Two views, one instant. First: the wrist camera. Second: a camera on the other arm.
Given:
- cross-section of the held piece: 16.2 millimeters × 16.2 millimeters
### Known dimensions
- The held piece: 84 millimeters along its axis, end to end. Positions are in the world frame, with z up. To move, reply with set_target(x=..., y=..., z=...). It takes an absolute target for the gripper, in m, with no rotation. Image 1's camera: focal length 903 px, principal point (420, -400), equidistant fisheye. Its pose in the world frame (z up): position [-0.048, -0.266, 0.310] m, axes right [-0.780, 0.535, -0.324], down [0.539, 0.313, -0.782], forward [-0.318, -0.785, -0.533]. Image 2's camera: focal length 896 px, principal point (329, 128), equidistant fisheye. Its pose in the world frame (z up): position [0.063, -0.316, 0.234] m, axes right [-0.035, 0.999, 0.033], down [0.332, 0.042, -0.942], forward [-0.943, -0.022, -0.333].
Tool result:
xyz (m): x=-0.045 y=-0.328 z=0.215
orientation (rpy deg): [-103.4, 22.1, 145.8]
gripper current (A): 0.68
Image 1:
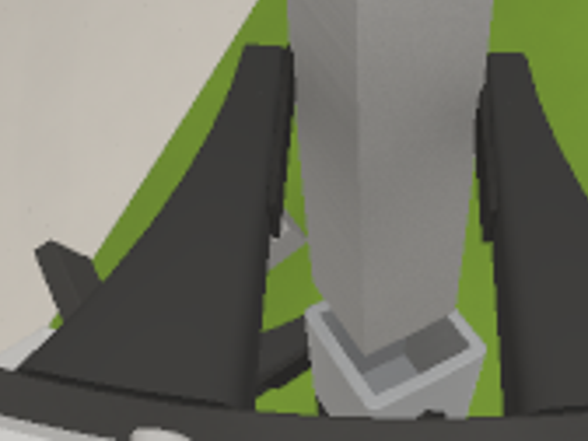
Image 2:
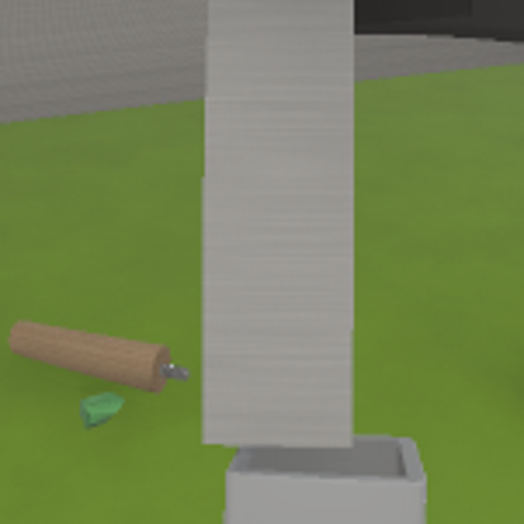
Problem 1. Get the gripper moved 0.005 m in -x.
set_target(x=-0.050, y=-0.328, z=0.215)
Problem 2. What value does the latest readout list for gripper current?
0.68 A
